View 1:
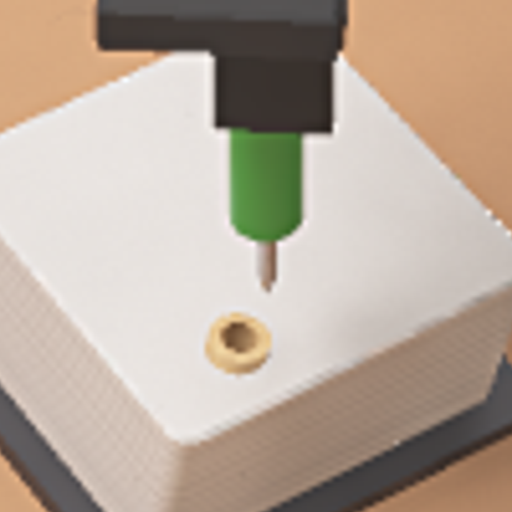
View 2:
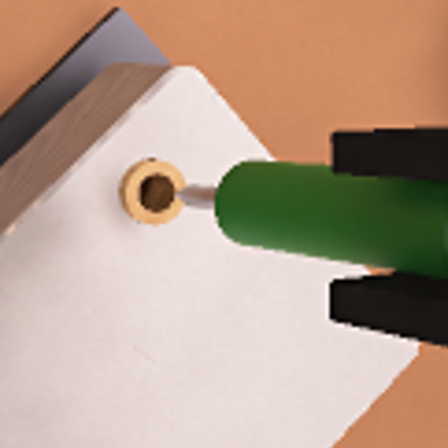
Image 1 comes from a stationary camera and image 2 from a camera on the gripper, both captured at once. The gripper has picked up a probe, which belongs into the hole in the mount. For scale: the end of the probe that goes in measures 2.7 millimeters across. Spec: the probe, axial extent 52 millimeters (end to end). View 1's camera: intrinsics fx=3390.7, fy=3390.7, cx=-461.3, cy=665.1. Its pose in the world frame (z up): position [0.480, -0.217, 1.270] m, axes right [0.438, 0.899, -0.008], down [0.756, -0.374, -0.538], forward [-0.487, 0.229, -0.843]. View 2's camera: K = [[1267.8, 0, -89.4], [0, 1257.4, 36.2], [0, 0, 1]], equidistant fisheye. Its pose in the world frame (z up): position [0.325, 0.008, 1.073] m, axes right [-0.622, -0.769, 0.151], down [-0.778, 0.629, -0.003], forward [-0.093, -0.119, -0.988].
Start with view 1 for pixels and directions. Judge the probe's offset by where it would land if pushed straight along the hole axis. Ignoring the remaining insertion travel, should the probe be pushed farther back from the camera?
Yes.
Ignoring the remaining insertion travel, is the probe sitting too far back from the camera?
No.
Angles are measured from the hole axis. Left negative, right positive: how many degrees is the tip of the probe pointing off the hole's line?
9.4°
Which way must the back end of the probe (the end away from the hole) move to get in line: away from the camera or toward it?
Away from the camera
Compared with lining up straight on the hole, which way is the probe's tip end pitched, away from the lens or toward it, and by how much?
Away from the lens, 3.6°
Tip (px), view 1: (267, 293)
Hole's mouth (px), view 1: (239, 337)
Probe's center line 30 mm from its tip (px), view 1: (266, 135)
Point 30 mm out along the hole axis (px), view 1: (280, 182)
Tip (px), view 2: (174, 193)
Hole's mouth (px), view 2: (156, 193)
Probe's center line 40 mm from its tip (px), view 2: (403, 220)
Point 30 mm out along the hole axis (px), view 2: (256, 227)
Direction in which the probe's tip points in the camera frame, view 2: [-0.32, 0.05, 0.95]
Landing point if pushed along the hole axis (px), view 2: (143, 183)
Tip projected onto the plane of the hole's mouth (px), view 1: (252, 347)
